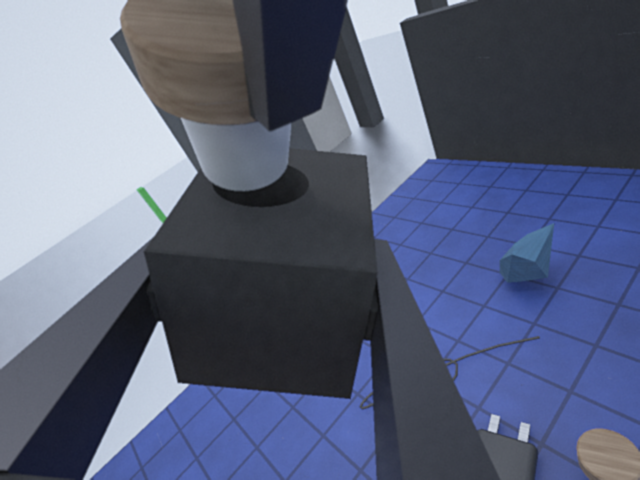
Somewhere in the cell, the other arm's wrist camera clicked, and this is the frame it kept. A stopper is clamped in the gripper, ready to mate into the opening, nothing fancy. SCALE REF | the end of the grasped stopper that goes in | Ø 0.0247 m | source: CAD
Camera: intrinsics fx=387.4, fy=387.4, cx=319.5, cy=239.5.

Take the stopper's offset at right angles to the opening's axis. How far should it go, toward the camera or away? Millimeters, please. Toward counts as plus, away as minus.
-2 mm
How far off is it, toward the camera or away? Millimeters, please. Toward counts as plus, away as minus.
+2 mm
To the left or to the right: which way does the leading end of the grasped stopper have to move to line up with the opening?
Right
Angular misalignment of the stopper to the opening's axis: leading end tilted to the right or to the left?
Right
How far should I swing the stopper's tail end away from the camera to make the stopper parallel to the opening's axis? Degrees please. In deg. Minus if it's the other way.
17
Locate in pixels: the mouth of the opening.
(261, 181)
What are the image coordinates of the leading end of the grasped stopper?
(245, 159)
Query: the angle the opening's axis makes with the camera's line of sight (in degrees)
61
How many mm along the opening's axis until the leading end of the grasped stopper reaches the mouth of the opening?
7 mm
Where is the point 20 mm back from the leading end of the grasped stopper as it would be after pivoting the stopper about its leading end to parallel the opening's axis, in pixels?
(241, 75)
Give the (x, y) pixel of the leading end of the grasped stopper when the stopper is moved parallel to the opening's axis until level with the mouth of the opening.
(246, 185)
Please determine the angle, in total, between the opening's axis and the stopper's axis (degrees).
17
